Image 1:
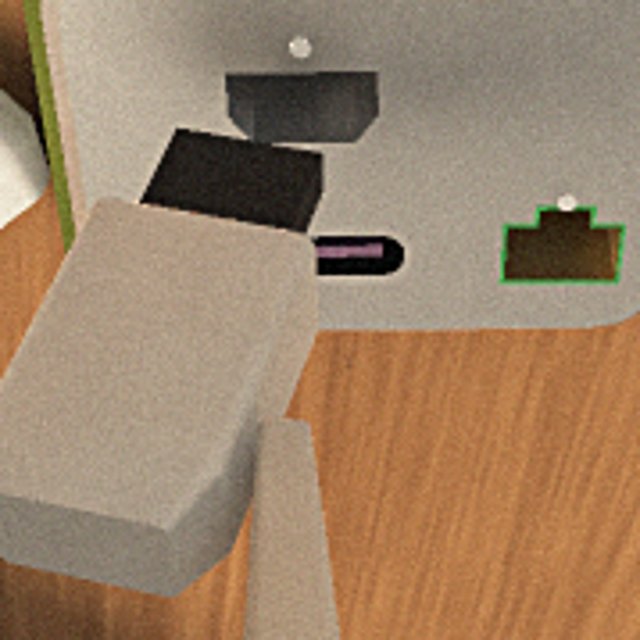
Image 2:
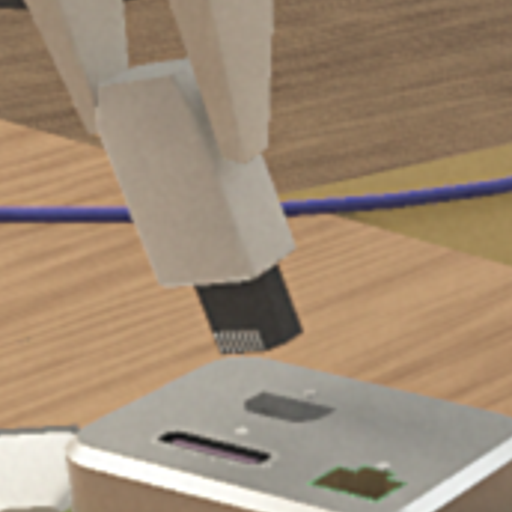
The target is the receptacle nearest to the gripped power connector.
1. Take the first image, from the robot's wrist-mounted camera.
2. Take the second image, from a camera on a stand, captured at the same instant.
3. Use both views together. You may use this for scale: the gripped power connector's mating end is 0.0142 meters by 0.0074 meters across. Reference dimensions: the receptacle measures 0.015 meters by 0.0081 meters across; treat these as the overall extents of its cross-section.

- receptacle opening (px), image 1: [303, 108]
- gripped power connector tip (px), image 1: [252, 169]
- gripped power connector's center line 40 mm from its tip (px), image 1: [108, 486]
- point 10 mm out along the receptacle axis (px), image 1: [301, 167]
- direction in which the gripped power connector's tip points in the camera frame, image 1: [0.25, -0.78, 0.57]
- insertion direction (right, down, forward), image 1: [-0.02, -0.74, 0.67]
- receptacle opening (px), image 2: [285, 408]
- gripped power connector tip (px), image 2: [257, 344]
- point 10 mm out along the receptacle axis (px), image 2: [280, 351]
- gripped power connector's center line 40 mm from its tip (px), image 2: [167, 109]
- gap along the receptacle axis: 0.0102 m
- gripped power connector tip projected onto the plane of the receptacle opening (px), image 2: [262, 402]
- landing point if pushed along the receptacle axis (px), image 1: [256, 108]
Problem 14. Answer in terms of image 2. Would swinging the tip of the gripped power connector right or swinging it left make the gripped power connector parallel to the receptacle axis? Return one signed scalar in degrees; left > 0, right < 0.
16
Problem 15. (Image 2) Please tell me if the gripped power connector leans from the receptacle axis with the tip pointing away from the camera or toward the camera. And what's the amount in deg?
toward, 5°
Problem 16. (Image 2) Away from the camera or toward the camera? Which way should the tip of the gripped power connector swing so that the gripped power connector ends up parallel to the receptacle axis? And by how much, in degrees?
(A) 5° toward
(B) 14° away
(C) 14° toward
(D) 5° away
D
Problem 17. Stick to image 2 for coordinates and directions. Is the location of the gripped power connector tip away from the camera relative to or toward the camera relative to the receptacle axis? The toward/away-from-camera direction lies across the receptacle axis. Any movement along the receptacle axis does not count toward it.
away
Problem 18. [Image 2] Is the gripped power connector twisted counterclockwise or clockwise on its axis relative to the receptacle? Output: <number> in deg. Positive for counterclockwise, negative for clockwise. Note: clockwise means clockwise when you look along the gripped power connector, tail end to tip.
-1
